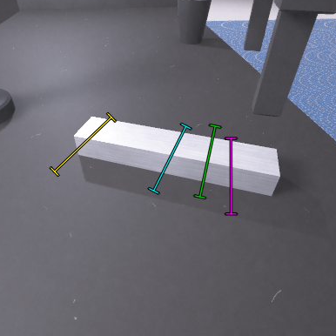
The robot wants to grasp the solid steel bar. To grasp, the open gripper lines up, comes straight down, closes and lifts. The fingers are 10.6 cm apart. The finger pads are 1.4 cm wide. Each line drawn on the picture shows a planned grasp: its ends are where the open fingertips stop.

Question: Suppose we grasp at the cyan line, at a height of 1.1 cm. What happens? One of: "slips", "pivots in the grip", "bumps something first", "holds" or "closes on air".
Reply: holds
